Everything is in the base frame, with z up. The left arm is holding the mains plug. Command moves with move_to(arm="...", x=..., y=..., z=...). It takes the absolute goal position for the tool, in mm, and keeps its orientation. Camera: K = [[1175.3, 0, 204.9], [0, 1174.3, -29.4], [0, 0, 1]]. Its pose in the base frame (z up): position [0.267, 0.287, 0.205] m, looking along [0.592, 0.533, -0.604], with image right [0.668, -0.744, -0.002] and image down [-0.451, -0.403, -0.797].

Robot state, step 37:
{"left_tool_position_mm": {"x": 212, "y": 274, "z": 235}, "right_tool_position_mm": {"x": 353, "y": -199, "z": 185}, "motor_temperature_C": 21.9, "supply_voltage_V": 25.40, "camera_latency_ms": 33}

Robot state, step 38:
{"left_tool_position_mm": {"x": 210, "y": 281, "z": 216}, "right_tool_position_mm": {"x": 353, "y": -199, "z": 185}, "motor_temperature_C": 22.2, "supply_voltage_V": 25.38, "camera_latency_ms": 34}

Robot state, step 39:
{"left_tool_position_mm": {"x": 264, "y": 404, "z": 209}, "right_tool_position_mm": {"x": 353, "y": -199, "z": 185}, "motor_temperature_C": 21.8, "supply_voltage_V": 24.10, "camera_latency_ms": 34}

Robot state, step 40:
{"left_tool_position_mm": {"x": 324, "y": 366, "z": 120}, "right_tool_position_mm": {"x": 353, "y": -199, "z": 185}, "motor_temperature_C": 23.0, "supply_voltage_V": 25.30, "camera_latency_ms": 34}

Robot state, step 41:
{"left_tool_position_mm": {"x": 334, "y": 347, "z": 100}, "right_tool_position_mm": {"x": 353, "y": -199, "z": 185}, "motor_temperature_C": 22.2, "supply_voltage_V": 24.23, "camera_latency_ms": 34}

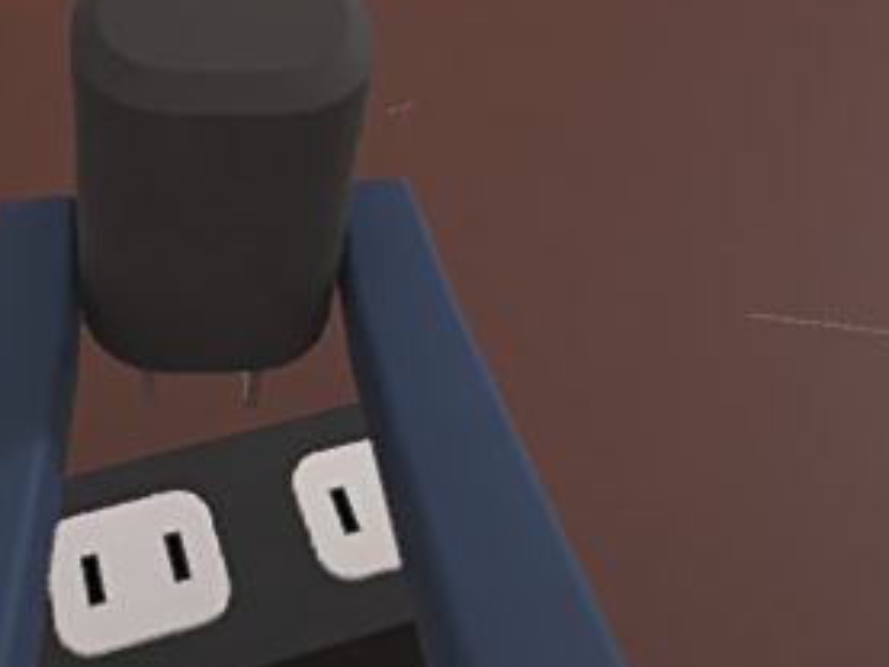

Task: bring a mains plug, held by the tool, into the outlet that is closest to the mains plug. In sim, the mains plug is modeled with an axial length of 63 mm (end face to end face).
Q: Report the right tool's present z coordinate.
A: 185
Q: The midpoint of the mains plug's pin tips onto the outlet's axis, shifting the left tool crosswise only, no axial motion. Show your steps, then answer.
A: Now at {"x": 334, "y": 347, "z": 100}
Move by {"x": -8, "y": 6, "z": 0}
x: 334 - 8 = 326
y: 347 + 6 = 353
z: 100 + 0 = 100
Answer: move_to(arm="left", x=326, y=353, z=100)
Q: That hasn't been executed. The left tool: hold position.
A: move_to(arm="left", x=334, y=347, z=100)
